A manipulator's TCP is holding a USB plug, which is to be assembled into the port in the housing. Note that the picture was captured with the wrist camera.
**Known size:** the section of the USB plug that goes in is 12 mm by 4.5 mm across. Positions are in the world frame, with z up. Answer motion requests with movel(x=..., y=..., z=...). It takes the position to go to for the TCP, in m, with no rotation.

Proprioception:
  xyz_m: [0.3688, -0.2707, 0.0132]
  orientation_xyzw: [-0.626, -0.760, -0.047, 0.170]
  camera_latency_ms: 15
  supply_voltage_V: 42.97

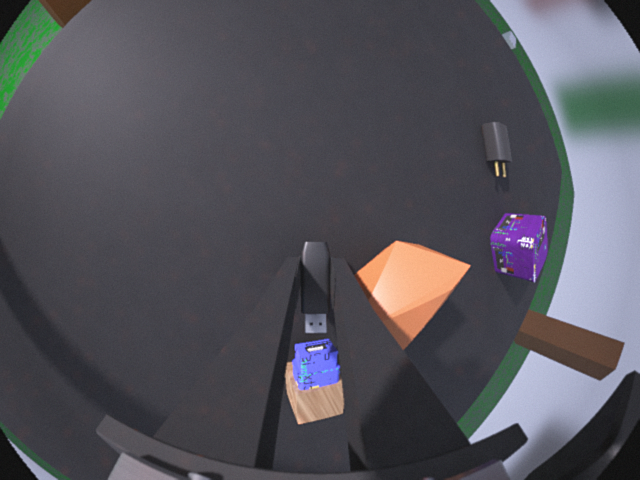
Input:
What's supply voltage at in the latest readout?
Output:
42.97 V
